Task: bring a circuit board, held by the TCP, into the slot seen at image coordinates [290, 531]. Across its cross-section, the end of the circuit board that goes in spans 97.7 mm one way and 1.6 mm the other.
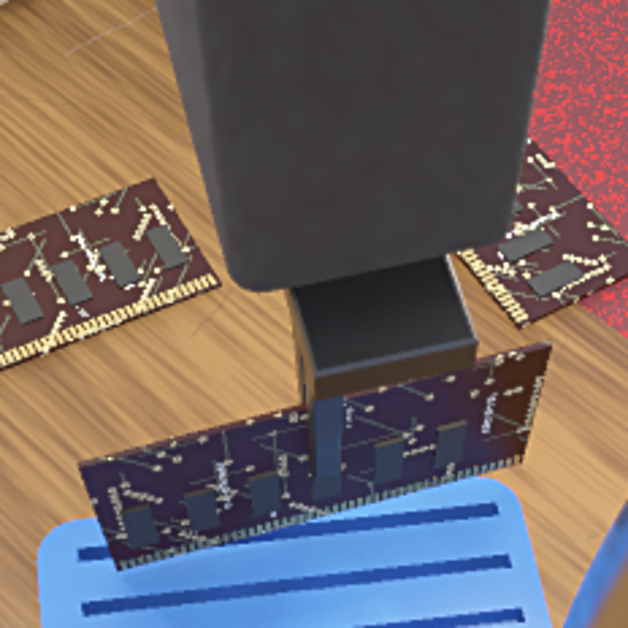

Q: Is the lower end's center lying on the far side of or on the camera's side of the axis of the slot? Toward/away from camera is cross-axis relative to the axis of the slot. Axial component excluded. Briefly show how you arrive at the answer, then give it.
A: Lower end at (321, 514), slot at (290, 531)
Gap along the axis ≈ 5.4 mm
Pushed straight in, it lands at (320, 527)
Its miss has a component of 5.3 px away from the camera
Scale that way ≈ 3.61 px/mm
Offset = 5.3 / 3.61 = 1.5 mm
Answer: Far side
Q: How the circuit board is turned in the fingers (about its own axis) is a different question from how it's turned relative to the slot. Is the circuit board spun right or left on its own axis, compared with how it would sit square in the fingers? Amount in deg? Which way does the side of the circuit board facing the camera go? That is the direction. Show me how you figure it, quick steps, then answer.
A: Across its lower end, its midline runs from (127, 566) to (510, 464)
Square in the fingers, that would run from (125, 558) to (513, 471)
So it's rolled about 3° right
Answer: 3° right
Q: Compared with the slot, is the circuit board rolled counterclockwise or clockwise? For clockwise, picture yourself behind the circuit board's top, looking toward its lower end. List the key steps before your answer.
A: Across its lower end, its midline runs from (127, 566) to (510, 464)
Matched to the slot, that would run from (122, 542) to (518, 487)
So it's rolled about 8° counterclockwise
Answer: Counterclockwise
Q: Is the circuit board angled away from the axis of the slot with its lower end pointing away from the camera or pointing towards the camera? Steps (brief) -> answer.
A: Lower end at (321, 514)
10 mm back along its center line: (320, 491)
If it were straight, that would be at (322, 489)
The difference has a component of 2.3 px towards the camera
At about 3.74 px/mm, that's 2.3 / 3.74 = 0.6 mm
Its top leans asin(0.6 / 10) = 3° that way, so its lower end points away from the camera
Answer: Away
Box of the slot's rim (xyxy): [78, 502, 497, 562]
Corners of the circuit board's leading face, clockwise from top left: (126, 563), (509, 461), (511, 466), (128, 569)
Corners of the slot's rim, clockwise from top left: (78, 548), (494, 502), (497, 515), (79, 562)
